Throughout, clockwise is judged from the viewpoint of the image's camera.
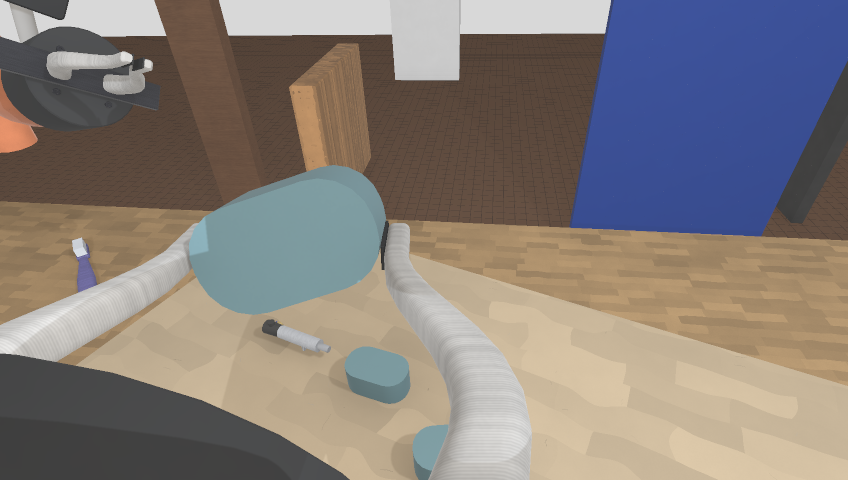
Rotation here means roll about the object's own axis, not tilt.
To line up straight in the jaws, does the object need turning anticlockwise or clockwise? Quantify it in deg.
Clockwise, 18 degrees

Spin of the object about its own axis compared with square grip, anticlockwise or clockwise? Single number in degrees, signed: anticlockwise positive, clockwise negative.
18
